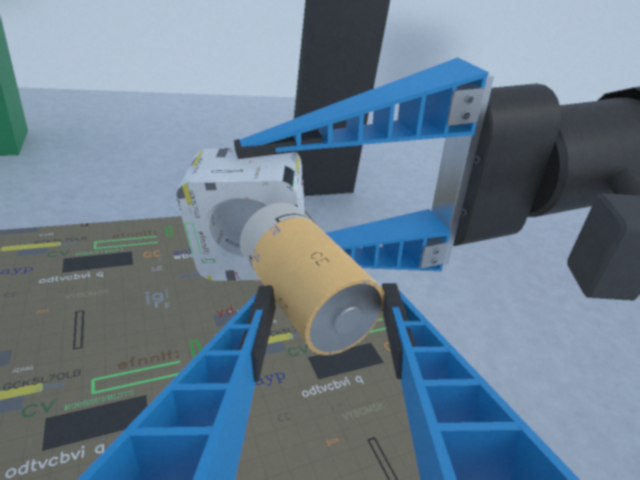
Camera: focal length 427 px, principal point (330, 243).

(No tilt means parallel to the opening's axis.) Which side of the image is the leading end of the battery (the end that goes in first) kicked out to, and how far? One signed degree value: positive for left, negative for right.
28°
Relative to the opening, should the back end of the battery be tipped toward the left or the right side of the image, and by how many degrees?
Toward the left side, 28 degrees
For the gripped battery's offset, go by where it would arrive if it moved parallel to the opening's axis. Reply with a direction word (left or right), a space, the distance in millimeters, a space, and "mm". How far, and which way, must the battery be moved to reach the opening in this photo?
left 13.5 mm
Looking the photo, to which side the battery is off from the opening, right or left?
Right
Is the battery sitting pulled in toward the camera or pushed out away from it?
Pulled in toward the camera, 8.1 mm.
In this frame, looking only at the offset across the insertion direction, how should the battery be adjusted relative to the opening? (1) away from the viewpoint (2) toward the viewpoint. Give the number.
1
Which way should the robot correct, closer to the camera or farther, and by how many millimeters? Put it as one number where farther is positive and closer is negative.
+8.1 mm
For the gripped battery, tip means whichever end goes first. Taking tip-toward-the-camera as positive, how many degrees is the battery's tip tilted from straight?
-12 degrees
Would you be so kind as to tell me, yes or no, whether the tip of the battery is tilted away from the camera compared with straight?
Yes
